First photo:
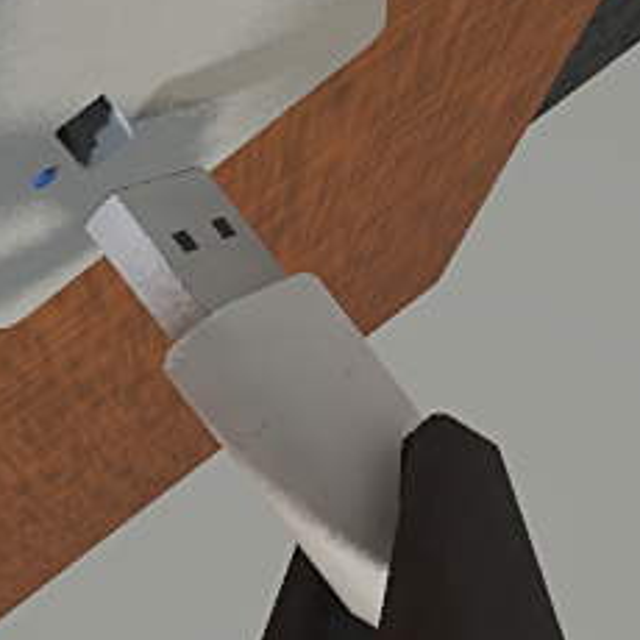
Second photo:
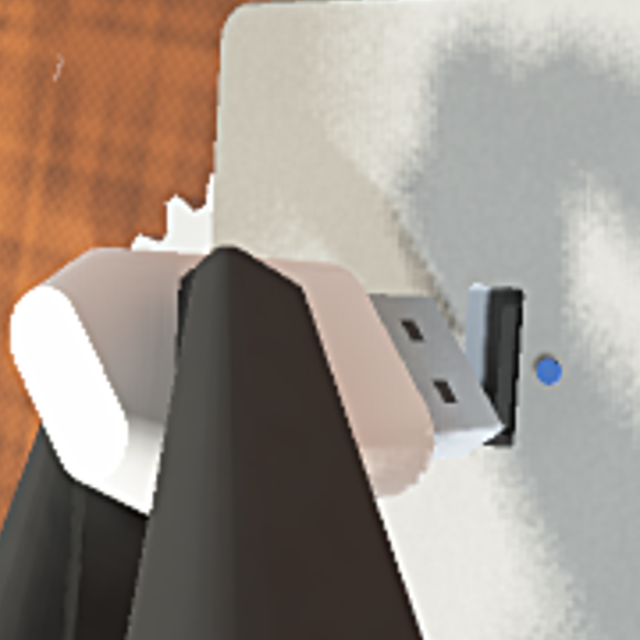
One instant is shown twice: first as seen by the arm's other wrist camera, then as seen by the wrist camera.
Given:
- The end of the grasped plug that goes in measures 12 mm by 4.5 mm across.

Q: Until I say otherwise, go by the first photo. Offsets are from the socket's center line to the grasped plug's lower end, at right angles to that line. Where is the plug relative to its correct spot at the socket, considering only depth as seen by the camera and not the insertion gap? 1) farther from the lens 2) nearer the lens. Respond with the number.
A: 2
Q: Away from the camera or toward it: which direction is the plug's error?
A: Toward the camera.
